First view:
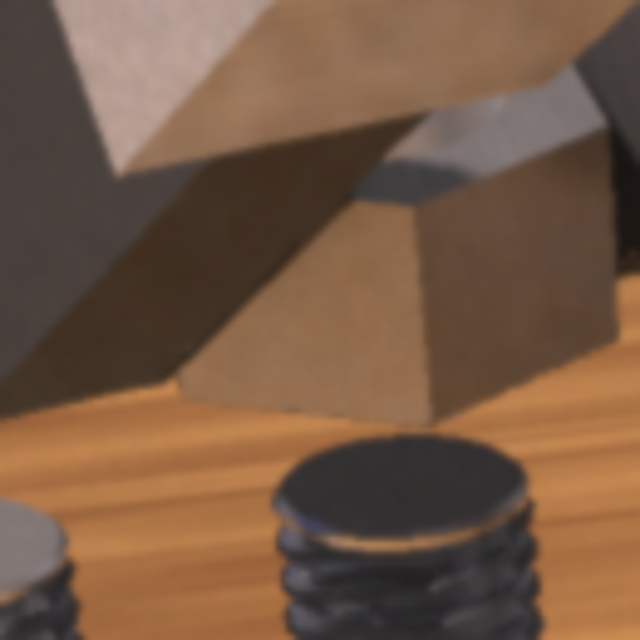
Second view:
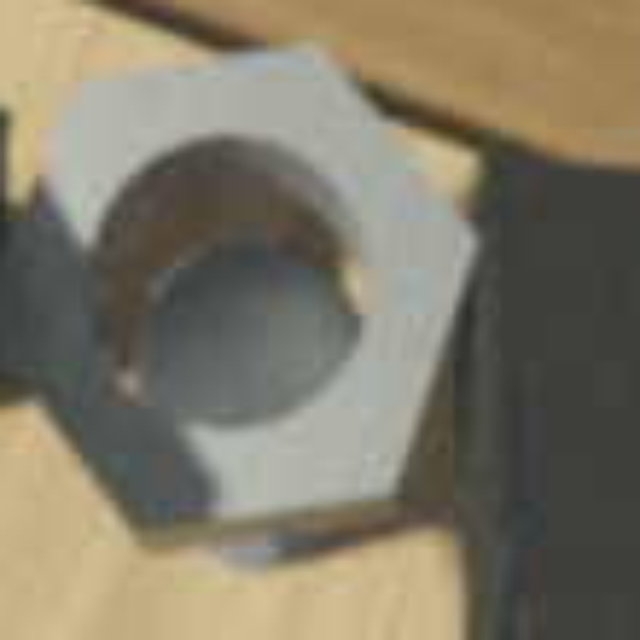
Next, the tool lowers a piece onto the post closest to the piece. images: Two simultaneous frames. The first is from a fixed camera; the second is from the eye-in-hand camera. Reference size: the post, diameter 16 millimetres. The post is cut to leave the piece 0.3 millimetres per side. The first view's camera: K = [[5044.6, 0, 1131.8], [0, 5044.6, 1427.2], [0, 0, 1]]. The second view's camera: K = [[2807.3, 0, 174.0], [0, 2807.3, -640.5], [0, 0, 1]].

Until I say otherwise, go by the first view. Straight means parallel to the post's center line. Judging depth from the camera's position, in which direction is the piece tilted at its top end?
Toward the camera's position

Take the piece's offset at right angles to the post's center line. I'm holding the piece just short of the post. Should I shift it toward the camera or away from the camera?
I should shift it away from the camera.
